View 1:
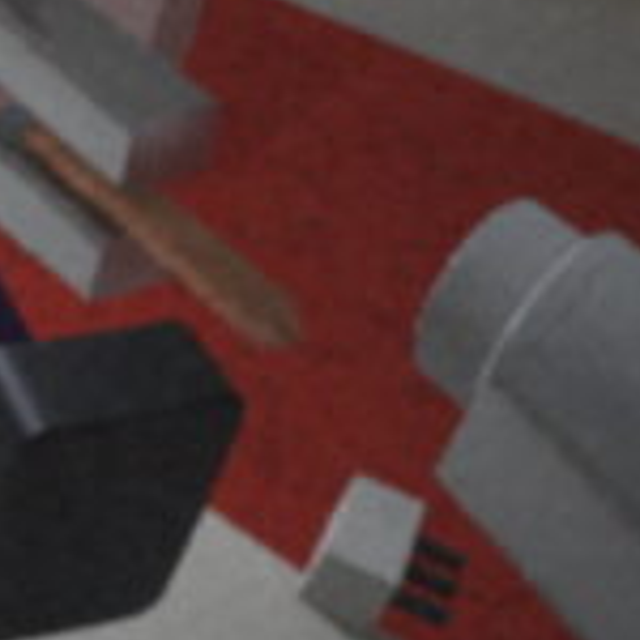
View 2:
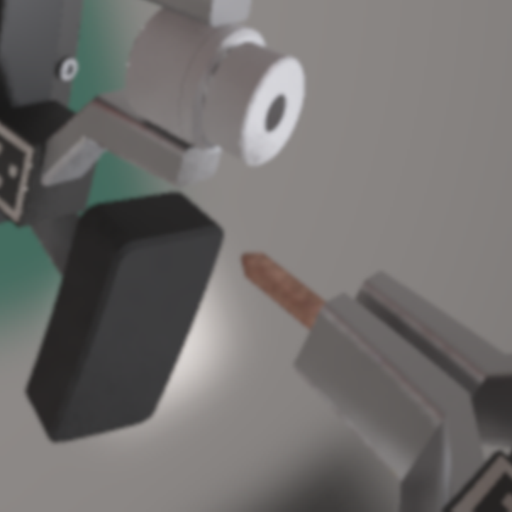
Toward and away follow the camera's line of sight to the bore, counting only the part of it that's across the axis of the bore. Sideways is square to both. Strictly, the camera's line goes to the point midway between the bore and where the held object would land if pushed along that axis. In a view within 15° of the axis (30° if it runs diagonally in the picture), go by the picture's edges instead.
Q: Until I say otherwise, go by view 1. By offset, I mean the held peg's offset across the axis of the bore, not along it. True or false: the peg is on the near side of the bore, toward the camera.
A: True
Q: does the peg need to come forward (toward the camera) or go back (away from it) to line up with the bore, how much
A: back, 17.5 mm
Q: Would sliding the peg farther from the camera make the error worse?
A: No
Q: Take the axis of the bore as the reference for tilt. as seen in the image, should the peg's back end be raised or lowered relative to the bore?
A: it should be raised.
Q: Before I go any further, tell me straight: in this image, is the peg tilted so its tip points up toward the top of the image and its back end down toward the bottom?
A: Yes
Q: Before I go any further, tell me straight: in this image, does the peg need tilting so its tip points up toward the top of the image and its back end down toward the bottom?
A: No
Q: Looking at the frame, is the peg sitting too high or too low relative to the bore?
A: Too low
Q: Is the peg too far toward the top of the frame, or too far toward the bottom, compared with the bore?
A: Too far toward the bottom
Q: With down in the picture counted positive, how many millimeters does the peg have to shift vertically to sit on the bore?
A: -11.2 mm
